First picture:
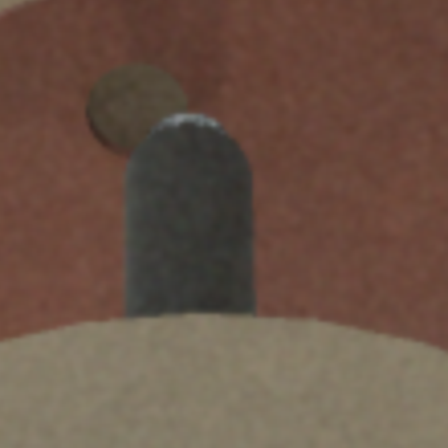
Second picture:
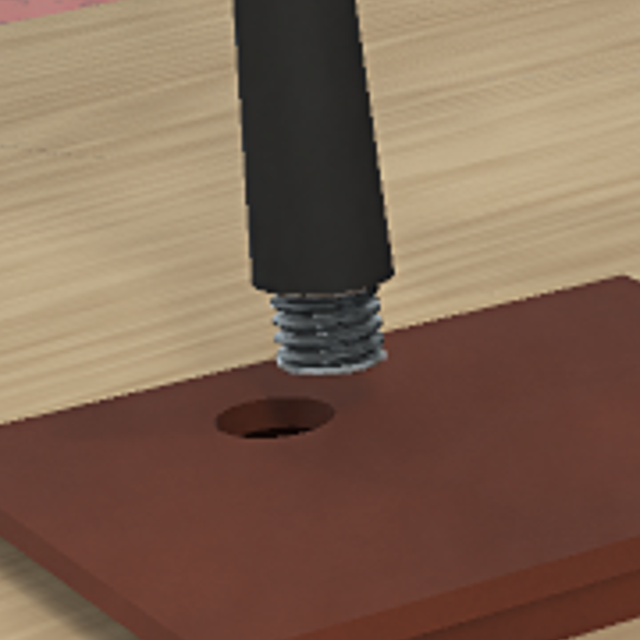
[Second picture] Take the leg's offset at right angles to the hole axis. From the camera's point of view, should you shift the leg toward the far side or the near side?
The far side

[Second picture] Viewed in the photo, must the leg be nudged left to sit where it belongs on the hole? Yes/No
Yes

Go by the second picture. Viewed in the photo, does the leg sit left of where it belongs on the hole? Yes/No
No

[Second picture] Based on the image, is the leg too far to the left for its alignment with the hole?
No

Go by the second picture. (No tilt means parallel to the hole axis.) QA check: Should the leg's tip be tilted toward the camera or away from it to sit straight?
The tip should be tilted 3° away from the camera.

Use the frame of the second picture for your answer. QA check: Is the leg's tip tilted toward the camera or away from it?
The tip is tilted 3° toward the camera.

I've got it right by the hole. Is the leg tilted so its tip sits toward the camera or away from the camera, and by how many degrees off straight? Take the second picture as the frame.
Tip toward the camera, 3°
